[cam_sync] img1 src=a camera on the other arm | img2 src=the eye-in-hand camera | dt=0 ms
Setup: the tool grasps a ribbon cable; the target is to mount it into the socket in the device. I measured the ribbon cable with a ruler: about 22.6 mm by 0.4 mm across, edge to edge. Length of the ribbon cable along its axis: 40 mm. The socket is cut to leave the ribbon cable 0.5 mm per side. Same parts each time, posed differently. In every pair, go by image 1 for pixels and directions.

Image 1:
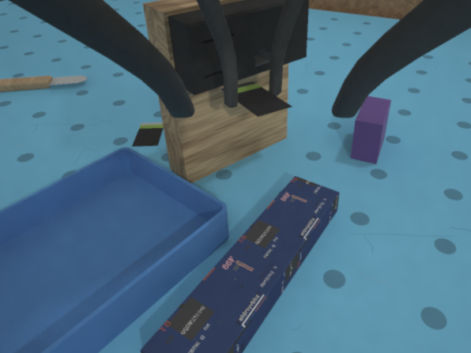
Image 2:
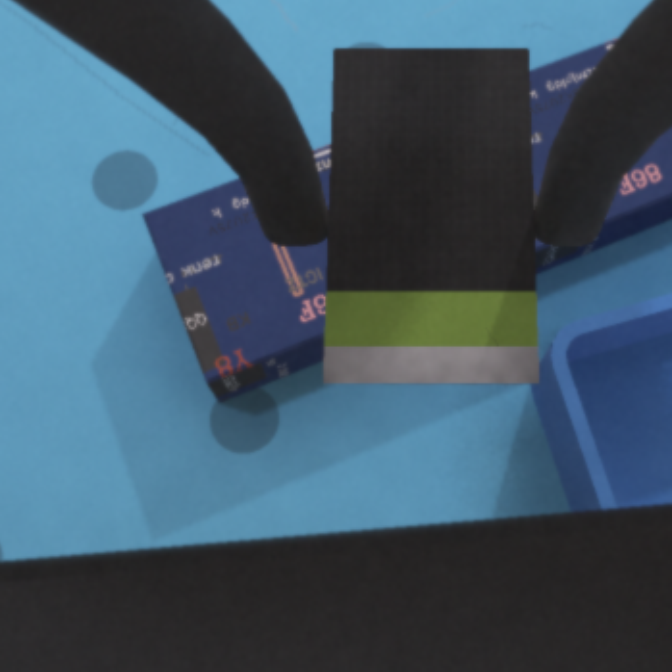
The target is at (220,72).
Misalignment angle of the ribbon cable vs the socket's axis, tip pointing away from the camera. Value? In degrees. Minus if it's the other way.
4
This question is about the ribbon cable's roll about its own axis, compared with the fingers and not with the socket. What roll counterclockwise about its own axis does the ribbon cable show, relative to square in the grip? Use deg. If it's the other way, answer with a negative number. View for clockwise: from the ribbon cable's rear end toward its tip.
0
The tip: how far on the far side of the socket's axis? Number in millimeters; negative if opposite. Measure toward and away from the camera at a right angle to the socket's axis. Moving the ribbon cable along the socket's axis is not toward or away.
1.6
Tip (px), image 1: (237,85)
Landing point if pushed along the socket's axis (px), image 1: (220,76)

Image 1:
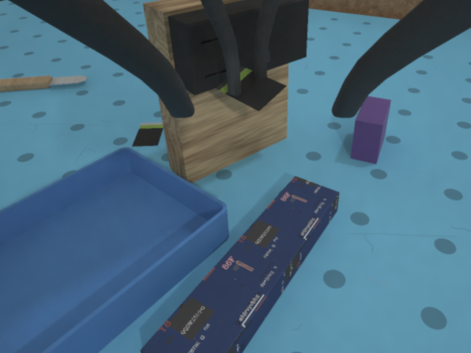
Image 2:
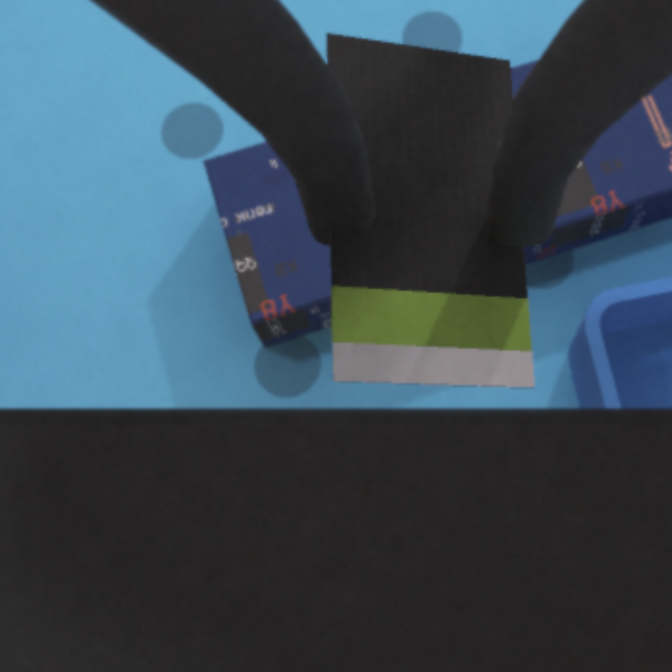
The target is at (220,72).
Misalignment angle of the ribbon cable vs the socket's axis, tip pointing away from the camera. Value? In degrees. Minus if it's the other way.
-2
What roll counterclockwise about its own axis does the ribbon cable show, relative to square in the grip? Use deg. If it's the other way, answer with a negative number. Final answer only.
21
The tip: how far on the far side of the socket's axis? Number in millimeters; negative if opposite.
0.3
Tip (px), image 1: (228,77)
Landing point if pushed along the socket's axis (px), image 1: (220,72)

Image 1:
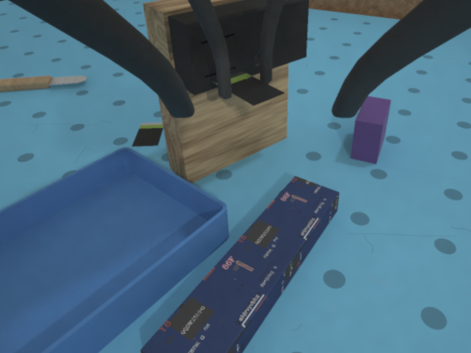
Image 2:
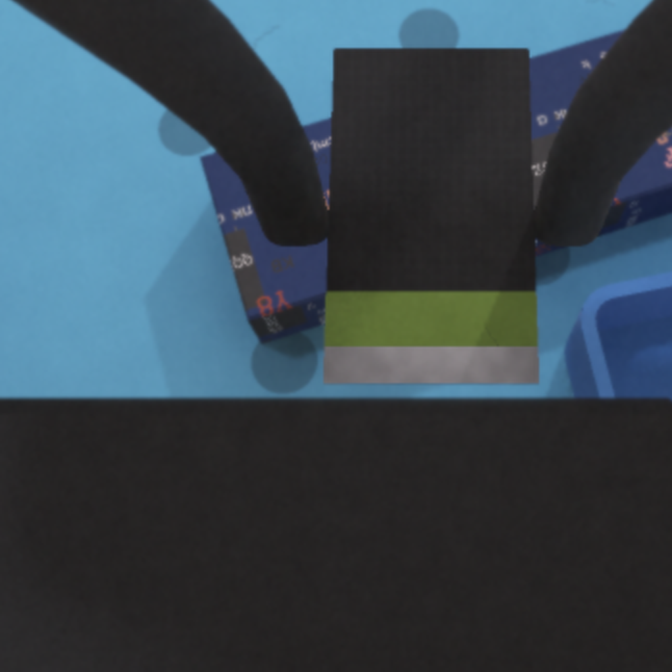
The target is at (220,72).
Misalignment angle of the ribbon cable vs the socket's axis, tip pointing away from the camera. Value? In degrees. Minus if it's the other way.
0
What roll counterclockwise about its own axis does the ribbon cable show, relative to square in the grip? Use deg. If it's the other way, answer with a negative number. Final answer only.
0
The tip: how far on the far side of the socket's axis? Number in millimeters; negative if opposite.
0.0
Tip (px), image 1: (228,76)
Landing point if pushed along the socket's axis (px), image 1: (220,72)

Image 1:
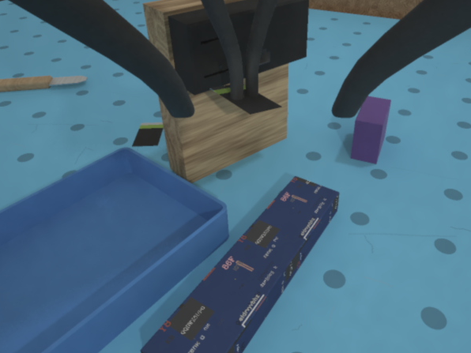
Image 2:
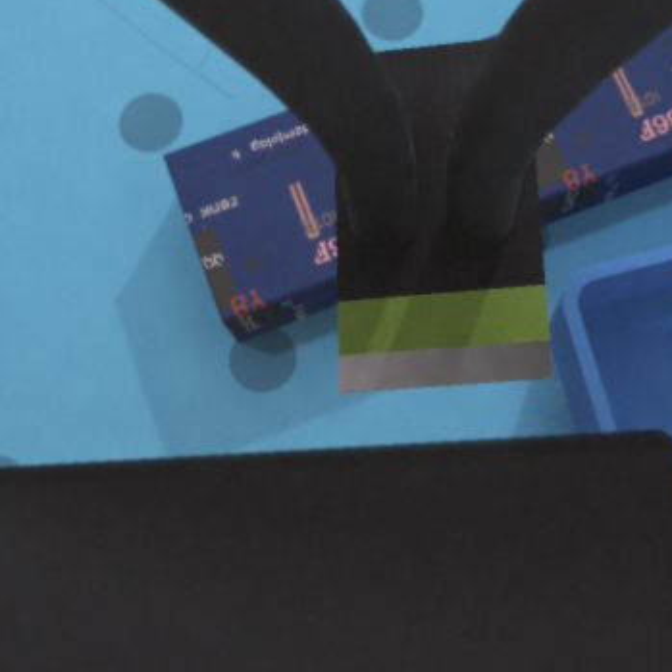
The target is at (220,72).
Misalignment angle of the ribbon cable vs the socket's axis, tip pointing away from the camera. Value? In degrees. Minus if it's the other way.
0
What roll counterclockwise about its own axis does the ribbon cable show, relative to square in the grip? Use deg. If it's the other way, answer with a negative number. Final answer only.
-8
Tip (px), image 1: (225,85)
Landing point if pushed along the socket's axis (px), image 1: (216,80)

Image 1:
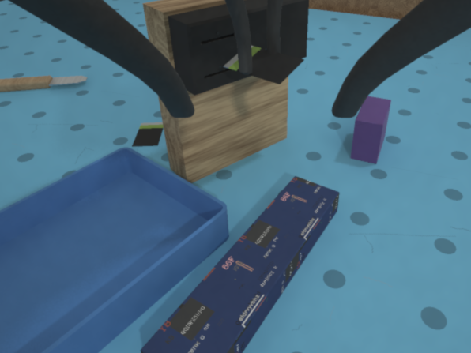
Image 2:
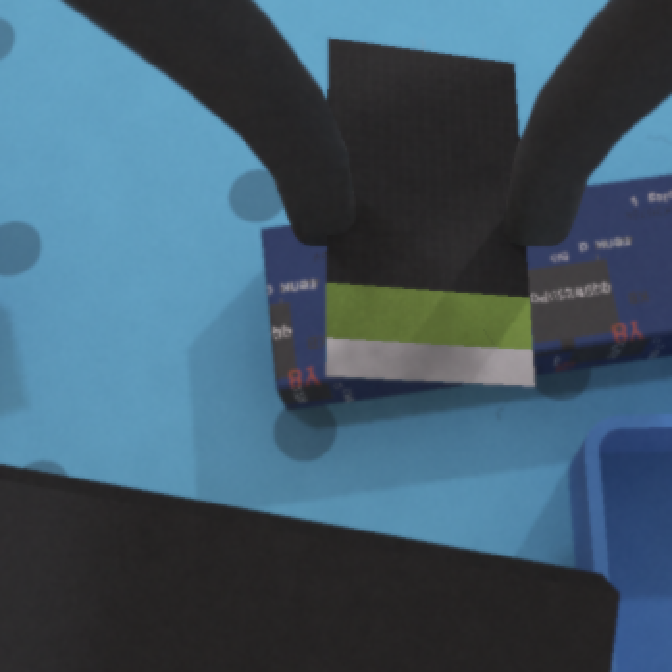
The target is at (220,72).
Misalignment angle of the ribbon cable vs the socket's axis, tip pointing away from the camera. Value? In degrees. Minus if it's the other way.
-9
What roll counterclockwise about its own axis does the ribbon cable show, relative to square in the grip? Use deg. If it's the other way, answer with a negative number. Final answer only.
17
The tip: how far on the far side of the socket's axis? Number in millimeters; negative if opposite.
-10.0
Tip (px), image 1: (236,55)
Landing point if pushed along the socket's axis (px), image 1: (218,47)
